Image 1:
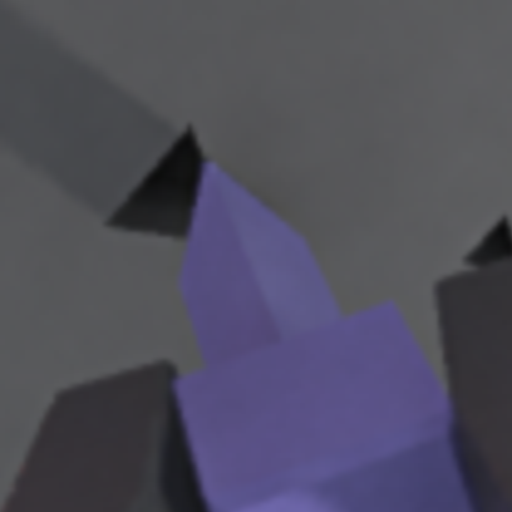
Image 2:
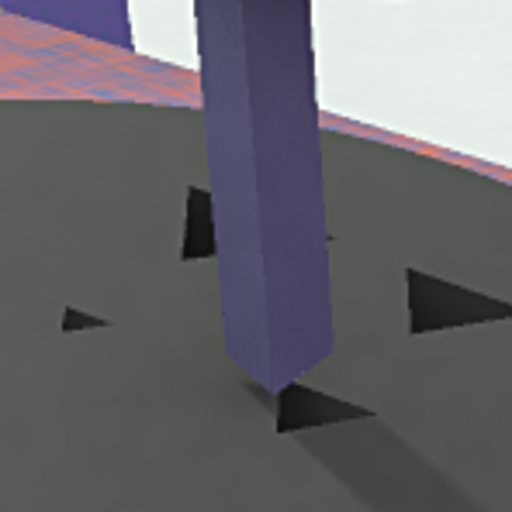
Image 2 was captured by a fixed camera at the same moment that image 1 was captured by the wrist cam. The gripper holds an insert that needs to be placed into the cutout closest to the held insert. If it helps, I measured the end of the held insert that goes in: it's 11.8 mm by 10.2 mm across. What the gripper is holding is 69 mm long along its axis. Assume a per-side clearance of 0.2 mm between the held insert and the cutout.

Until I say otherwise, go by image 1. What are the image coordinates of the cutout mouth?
(178, 199)
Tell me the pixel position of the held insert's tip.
(229, 226)
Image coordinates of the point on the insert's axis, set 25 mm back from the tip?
(269, 323)
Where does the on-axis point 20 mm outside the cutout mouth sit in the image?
(163, 282)
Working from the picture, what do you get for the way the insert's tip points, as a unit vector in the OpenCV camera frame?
[-0.22, -0.22, 0.95]
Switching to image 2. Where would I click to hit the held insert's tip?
(278, 368)
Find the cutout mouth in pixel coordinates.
(311, 407)
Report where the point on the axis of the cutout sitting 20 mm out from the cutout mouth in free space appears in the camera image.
(331, 243)
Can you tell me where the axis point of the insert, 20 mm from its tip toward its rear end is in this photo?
(264, 199)
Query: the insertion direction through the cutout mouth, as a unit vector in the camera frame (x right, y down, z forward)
[-0.18, 0.84, 0.50]
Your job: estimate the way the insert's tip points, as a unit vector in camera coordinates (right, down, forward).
[-0.02, 0.86, 0.51]
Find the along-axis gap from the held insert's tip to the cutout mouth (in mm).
2.9
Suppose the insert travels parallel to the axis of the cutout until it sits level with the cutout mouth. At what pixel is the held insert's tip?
(275, 390)
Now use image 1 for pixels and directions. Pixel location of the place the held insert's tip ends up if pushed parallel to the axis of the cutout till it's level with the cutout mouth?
(230, 215)
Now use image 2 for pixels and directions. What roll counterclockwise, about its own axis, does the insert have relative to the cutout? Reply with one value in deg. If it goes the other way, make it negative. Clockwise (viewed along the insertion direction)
27
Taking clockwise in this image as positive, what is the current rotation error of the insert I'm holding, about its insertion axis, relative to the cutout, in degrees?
-27°
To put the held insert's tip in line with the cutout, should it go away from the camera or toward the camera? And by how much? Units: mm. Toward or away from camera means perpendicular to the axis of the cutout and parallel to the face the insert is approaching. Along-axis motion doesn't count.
2.8 mm toward
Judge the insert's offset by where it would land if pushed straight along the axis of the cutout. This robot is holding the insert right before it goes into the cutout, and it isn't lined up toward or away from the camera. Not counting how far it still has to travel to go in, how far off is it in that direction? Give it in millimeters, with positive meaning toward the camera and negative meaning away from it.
-2.8 mm
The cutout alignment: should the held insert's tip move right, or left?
Right
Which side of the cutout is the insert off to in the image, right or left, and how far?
Left, 4.1 mm
